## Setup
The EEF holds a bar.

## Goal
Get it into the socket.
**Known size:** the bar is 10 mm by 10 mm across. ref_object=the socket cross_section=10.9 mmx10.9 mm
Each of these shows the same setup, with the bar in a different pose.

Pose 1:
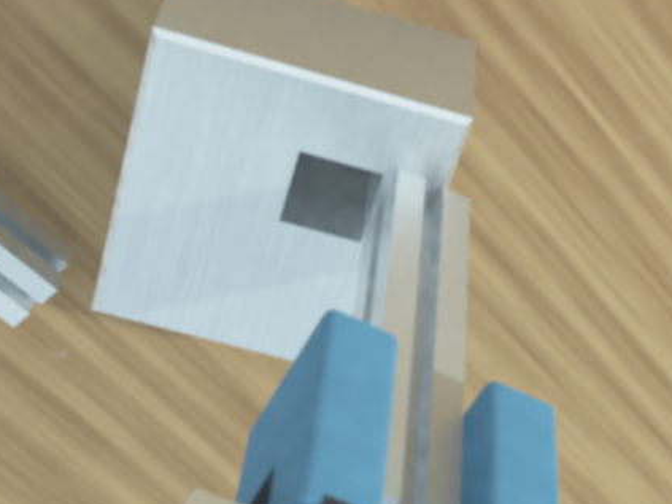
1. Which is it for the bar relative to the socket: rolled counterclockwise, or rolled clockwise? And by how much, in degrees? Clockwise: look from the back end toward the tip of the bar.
10° clockwise

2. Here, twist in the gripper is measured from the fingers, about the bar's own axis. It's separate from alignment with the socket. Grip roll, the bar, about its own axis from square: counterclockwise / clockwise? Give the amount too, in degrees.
1° counterclockwise

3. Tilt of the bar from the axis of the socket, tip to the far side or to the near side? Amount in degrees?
0°

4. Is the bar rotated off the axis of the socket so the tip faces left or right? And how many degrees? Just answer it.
0°
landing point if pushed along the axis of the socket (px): (417, 212)

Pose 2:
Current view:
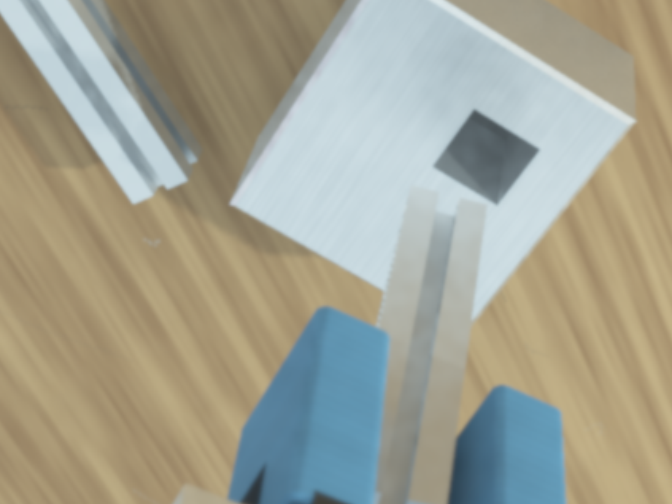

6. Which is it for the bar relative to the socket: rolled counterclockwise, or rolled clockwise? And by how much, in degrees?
18° counterclockwise

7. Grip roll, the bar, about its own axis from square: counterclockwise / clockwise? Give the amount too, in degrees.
15° counterclockwise

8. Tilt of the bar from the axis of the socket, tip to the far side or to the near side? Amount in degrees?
0°

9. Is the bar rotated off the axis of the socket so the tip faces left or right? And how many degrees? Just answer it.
0°
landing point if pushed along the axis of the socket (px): (452, 157)

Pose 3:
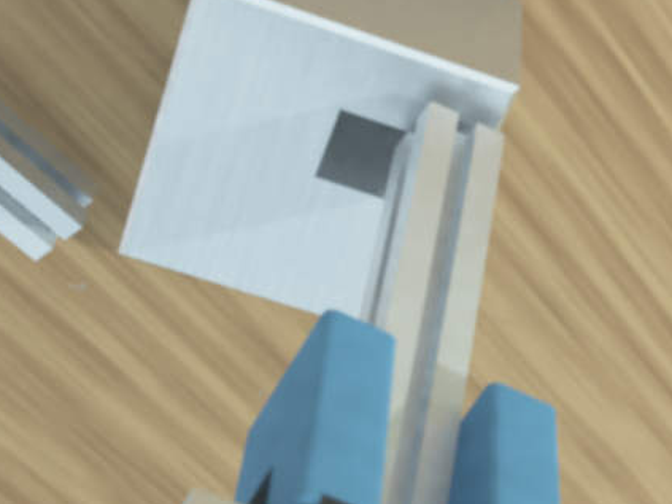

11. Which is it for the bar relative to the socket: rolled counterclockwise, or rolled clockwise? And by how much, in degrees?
9° clockwise

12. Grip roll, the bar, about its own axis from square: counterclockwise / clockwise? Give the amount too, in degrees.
0°

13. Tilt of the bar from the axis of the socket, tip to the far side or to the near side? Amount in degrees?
13° to the near side

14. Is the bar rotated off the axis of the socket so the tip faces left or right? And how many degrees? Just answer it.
3° right
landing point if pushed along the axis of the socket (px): (450, 135)

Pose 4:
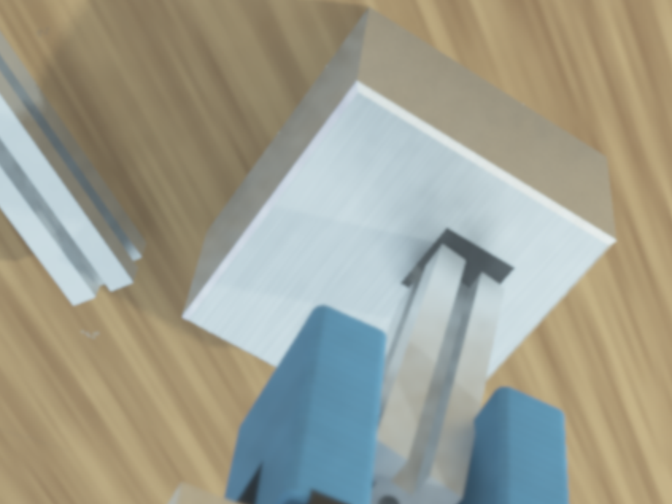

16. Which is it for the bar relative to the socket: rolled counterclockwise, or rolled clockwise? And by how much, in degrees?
0°

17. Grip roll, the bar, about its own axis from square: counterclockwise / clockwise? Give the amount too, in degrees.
7° clockwise

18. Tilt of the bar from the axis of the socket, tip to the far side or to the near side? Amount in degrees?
15° to the far side

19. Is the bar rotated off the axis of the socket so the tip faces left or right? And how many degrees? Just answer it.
5° right
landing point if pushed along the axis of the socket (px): (452, 285)

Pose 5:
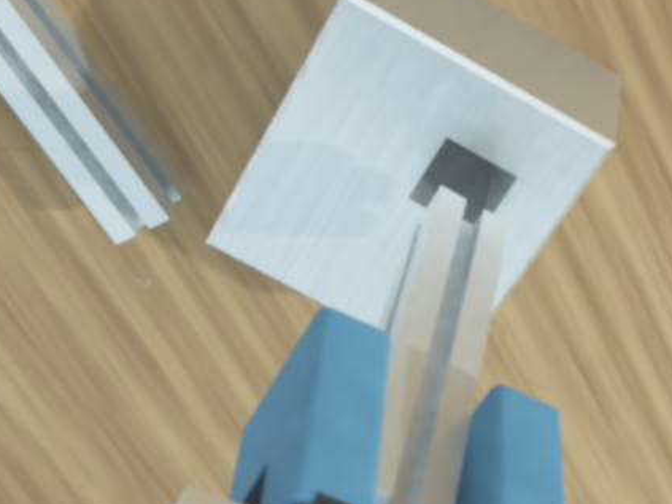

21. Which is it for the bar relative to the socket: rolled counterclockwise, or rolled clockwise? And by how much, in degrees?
0°

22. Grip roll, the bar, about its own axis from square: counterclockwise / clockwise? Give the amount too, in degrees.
0°

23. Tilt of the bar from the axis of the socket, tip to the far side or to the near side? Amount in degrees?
0°

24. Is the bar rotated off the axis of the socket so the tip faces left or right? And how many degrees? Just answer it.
0°
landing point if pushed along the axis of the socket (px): (465, 197)

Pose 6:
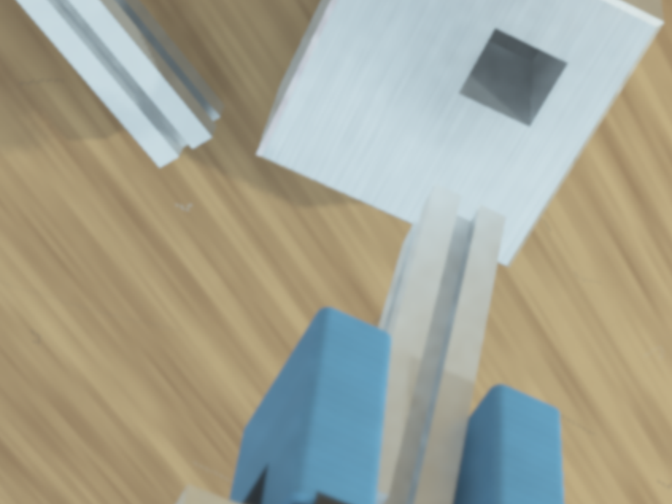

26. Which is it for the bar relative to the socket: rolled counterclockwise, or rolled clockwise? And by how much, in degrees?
2° counterclockwise

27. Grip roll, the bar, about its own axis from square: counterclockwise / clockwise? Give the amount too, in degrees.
4° counterclockwise

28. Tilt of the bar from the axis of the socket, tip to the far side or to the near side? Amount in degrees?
1° to the far side

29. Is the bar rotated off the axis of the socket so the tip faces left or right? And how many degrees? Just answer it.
4° right
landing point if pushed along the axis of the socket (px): (462, 157)
